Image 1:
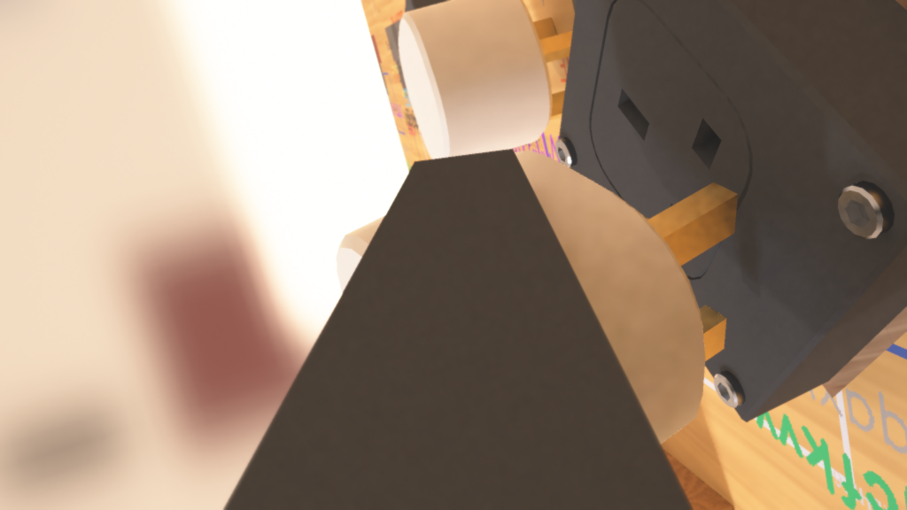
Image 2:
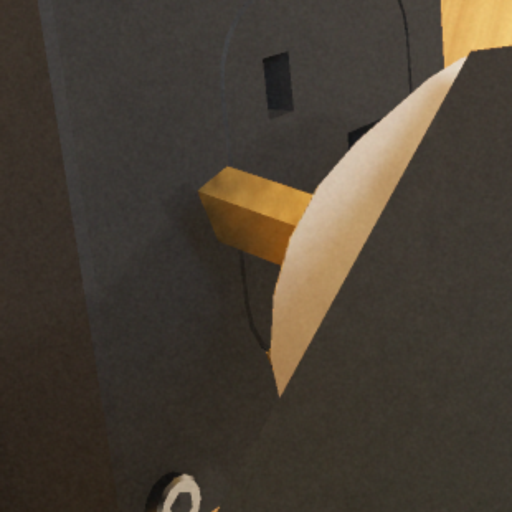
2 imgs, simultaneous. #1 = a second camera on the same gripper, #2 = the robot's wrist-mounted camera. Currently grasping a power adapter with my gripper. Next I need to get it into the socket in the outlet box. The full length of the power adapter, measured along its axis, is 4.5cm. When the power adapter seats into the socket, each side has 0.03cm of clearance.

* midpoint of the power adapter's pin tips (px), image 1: (671, 240)
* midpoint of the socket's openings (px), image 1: (656, 145)
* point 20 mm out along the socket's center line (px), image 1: (550, 189)
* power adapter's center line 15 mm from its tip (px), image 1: (596, 285)
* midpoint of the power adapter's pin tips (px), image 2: (314, 229)
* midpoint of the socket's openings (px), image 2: (334, 157)
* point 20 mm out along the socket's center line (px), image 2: (478, 171)
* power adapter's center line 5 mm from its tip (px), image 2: (349, 241)
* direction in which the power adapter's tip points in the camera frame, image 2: [-0.83, -0.24, 0.51]
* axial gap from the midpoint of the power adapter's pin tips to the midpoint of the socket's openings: 9 mm
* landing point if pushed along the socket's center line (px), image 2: (245, 220)
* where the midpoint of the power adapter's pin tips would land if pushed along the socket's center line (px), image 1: (723, 217)
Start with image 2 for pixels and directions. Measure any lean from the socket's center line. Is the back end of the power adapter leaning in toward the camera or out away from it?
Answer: toward
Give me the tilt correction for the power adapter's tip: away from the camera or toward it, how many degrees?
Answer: Toward the camera, 7°
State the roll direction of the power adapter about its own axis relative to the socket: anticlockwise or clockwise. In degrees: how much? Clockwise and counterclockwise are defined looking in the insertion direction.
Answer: anticlockwise, 22°
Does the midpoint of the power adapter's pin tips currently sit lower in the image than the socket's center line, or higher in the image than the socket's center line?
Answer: lower
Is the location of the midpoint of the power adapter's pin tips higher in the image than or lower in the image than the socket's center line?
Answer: lower
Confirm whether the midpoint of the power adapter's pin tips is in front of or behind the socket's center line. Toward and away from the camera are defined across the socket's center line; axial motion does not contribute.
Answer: in front
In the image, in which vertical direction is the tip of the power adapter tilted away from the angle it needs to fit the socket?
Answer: Up
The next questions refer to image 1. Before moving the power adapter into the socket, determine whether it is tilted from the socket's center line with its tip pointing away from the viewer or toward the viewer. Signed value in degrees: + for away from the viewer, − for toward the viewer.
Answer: 10
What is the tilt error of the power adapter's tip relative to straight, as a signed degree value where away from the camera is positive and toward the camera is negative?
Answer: +10°
